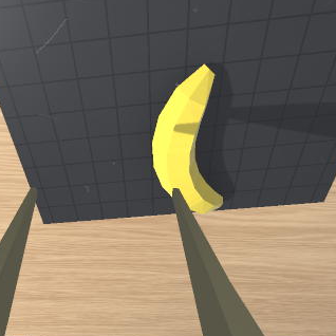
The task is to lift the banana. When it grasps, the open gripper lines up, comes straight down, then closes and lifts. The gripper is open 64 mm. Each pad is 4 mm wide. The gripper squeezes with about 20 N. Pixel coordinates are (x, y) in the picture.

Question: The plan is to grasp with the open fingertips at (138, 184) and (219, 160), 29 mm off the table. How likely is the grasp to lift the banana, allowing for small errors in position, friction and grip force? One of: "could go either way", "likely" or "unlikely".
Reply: could go either way
